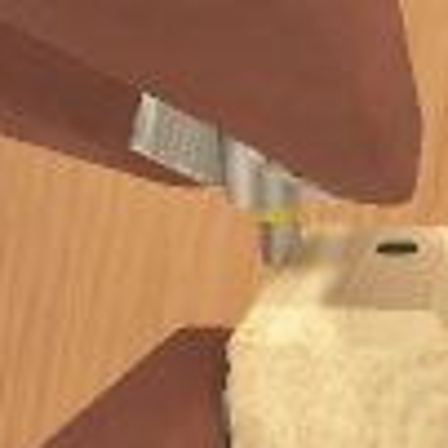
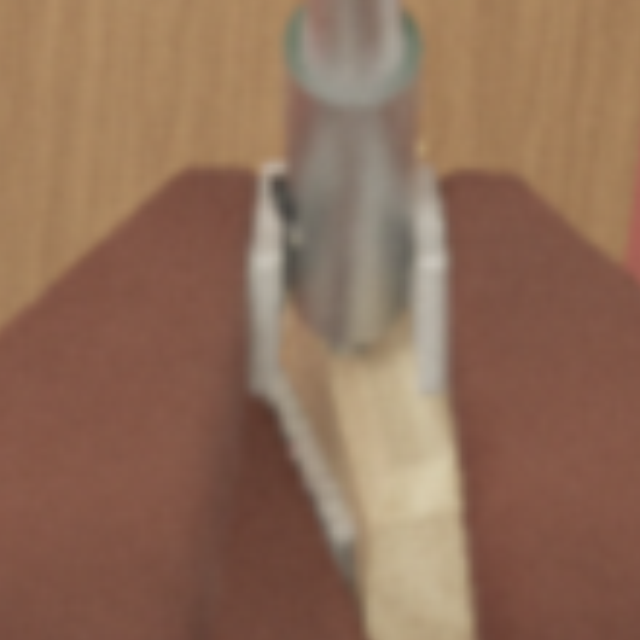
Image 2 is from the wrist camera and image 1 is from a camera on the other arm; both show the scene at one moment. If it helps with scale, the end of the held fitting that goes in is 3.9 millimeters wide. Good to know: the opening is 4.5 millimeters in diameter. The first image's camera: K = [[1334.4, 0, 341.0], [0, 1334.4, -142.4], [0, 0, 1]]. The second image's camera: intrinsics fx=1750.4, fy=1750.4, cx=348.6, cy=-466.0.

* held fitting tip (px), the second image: (347, 335)
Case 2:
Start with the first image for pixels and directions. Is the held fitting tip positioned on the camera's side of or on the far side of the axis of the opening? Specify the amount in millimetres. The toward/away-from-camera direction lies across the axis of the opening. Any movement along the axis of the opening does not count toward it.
3.2 mm to the camera's side
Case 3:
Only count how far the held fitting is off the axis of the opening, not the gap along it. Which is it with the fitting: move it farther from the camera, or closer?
Move it farther from the camera, 3.2 mm.
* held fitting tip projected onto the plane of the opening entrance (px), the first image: (281, 262)
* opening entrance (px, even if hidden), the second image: (457, 263)
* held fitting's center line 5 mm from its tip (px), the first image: (276, 210)
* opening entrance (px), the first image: (397, 248)
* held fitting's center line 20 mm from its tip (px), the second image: (350, 184)
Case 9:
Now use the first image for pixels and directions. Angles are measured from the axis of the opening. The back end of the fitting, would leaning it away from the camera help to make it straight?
Yes
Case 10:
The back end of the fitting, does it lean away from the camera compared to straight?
No
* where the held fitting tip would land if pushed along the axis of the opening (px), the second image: (347, 339)
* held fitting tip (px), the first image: (281, 258)
